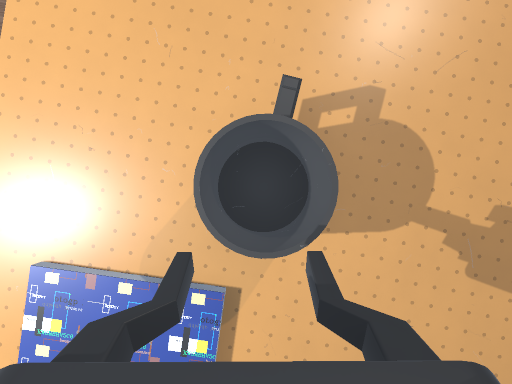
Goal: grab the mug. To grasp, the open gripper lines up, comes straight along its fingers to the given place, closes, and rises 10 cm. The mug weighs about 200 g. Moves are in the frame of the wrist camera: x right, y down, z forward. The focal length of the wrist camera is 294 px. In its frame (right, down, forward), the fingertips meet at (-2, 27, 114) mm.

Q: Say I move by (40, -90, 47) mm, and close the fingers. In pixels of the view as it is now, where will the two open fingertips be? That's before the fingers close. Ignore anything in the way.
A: (284, 78) and (364, 77)

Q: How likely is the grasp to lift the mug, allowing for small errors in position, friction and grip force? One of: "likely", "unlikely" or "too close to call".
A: unlikely

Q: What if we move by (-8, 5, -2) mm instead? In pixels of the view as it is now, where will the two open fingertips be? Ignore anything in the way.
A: (172, 277) and (287, 276)

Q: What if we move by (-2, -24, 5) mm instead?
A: (191, 200) and (300, 199)

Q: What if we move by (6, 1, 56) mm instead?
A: (223, 241) and (299, 240)
